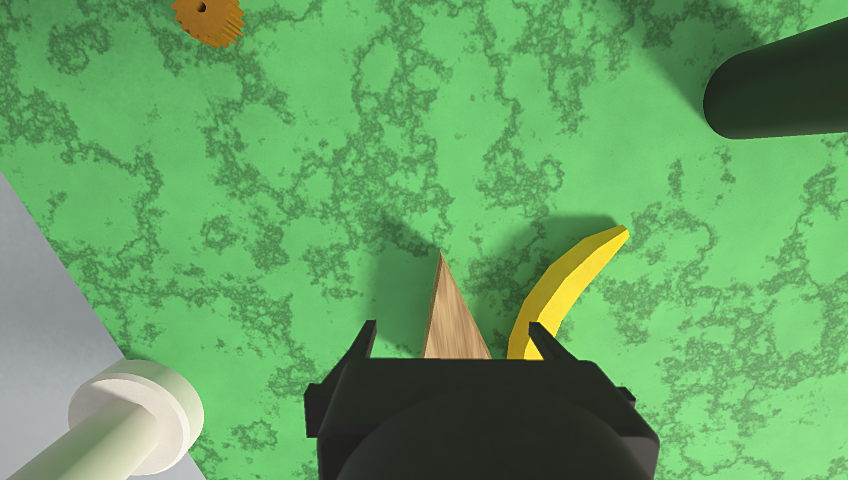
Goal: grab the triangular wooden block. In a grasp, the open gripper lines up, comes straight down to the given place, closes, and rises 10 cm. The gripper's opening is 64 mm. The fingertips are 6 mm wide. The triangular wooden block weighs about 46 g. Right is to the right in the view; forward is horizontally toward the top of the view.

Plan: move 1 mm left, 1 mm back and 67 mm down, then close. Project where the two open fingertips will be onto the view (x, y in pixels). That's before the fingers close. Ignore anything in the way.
(390, 275) and (494, 276)

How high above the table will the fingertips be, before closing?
38 mm

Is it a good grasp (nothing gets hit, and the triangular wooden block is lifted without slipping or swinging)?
No
